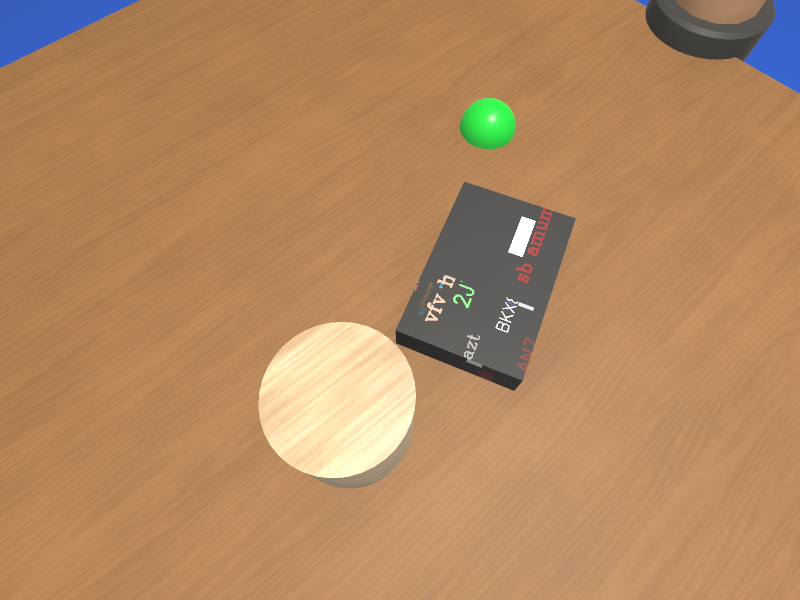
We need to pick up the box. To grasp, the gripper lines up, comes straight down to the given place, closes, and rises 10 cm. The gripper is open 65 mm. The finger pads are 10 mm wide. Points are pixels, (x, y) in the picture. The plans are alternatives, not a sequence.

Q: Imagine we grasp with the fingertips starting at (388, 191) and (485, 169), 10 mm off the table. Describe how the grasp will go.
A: The fingers miss it, and close on air.

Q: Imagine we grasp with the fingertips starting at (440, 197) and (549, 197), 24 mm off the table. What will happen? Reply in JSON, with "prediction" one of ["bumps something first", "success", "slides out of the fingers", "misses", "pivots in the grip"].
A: {"prediction": "misses"}

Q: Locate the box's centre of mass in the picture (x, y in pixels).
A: (487, 279)
